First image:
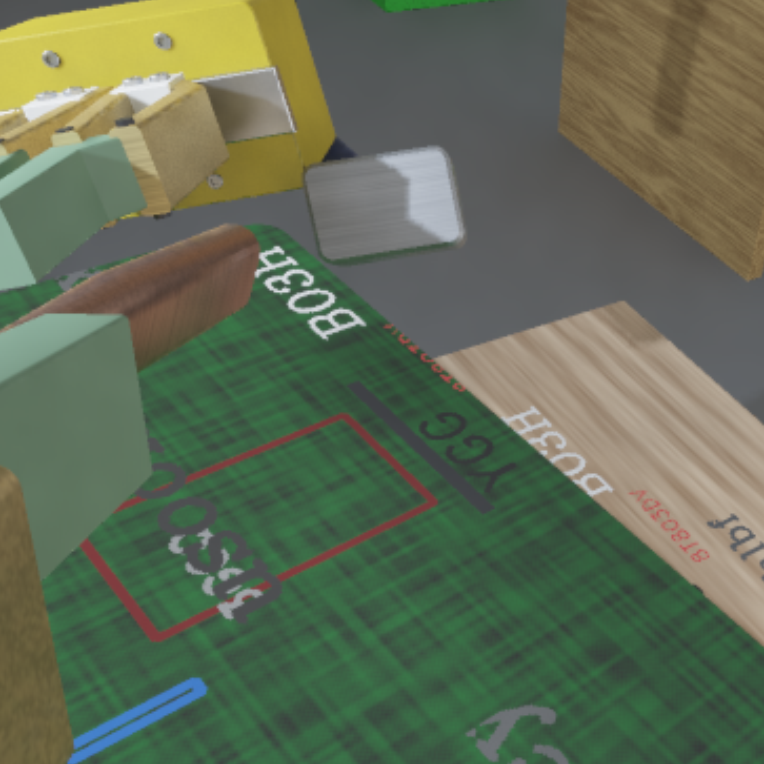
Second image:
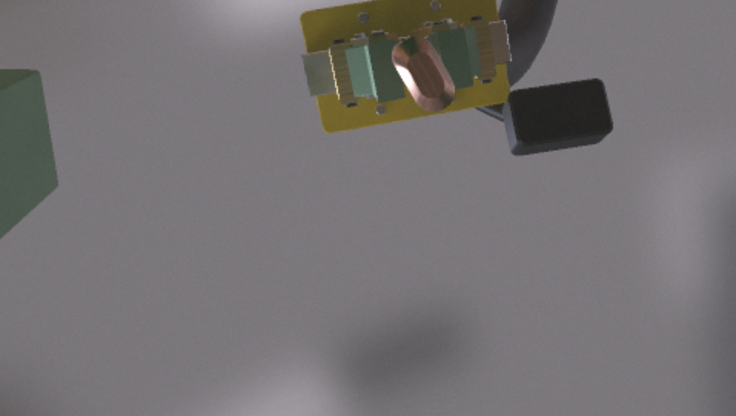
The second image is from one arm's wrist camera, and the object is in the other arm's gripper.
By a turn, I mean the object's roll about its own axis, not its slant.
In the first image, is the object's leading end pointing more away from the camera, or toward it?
away
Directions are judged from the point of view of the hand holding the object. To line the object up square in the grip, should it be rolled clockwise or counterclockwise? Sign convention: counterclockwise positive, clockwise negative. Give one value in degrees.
+19
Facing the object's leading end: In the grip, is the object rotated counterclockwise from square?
yes
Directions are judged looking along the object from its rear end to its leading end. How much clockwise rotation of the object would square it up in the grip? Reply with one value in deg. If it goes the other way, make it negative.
-19
